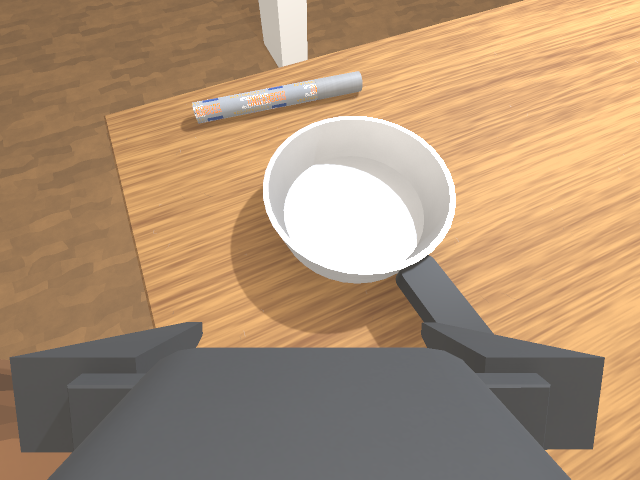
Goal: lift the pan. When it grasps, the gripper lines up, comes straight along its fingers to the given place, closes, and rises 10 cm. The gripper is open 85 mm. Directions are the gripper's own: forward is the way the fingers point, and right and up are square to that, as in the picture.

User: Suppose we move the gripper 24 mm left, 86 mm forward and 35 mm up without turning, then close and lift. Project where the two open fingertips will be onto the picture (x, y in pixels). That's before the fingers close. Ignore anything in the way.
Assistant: (206, 220) and (342, 221)

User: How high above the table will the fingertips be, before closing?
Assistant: 21 mm

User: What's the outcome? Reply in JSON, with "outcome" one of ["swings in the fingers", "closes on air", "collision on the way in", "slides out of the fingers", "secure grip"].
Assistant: {"outcome": "swings in the fingers"}
